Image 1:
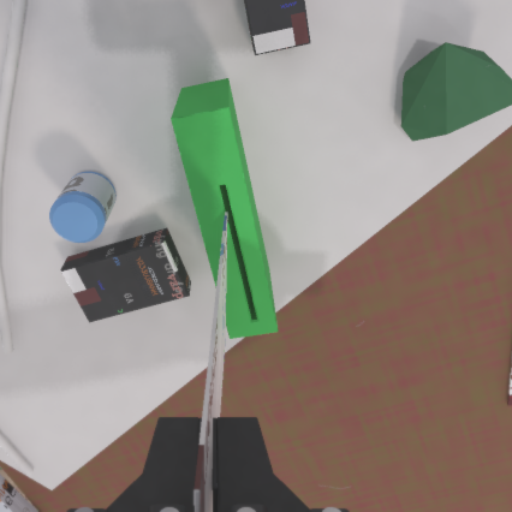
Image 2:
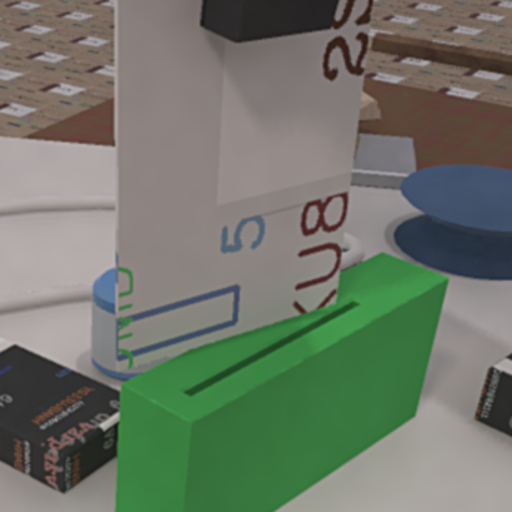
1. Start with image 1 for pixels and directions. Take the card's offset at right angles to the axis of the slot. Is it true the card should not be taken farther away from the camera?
Yes
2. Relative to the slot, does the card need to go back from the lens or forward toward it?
Forward toward the lens, 8.2 mm.
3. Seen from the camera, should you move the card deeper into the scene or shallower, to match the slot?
Shallower
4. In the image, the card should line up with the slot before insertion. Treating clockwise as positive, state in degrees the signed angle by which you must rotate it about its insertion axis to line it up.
-13°
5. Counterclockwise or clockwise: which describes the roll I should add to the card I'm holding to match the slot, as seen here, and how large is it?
Counterclockwise, 13°.
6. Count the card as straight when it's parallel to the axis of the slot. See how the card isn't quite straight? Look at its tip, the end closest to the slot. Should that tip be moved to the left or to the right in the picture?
Left
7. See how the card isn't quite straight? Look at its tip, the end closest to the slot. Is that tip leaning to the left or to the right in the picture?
Right
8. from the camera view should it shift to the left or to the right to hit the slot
to the right
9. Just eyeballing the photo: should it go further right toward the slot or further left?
It should go further right.
